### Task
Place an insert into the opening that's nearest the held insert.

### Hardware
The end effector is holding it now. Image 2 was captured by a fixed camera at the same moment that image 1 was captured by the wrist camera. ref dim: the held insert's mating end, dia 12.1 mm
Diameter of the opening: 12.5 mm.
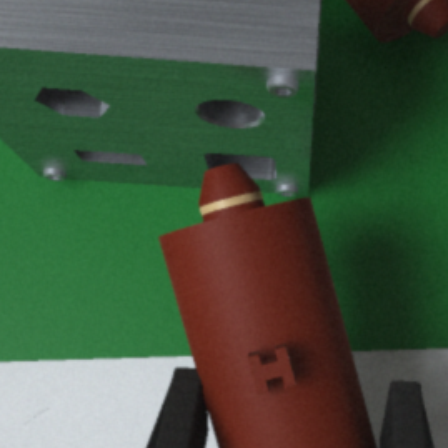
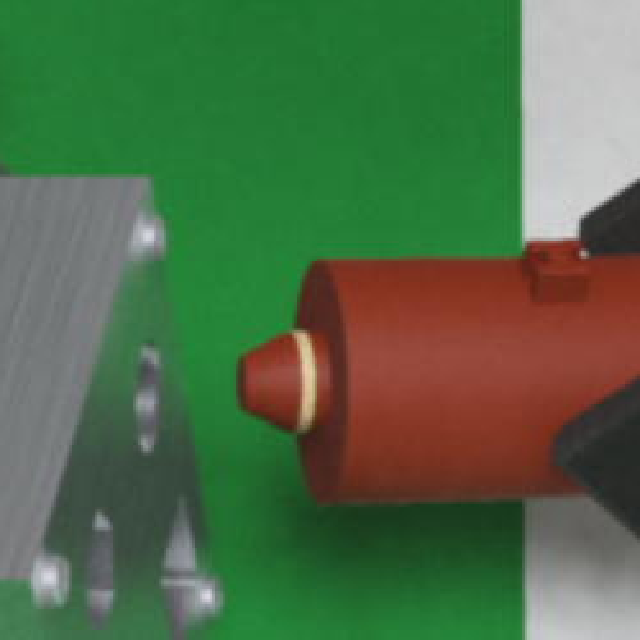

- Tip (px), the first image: (221, 167)
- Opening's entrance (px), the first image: (230, 114)
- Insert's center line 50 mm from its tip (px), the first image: (290, 416)
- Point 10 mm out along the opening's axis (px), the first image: (225, 162)
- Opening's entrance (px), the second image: (148, 395)
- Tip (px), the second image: (241, 383)
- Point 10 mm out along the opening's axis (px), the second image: (228, 396)
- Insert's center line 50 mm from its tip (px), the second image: (630, 375)
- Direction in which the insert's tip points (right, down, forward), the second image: [-0.97, -0.01, -0.25]
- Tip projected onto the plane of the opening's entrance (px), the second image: (145, 381)
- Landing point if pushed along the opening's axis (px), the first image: (226, 109)
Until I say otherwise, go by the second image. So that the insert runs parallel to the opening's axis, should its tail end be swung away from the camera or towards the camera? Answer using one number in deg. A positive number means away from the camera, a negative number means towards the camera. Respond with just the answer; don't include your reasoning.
-23
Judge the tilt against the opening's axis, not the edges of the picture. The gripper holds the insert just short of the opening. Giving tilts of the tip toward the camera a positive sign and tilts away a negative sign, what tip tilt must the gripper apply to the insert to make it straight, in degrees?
-23°
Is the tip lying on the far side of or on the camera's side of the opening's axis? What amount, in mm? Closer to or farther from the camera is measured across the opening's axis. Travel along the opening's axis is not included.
Camera's side, 2.0 mm
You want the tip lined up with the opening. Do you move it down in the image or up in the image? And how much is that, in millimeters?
Down, 1.7 mm
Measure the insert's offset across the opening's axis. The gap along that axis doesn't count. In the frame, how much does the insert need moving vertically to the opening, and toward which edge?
1.7 mm, toward the bottom edge
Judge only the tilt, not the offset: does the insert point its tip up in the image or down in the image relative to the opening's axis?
Down
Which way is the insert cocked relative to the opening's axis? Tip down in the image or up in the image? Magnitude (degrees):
Down, 2 degrees
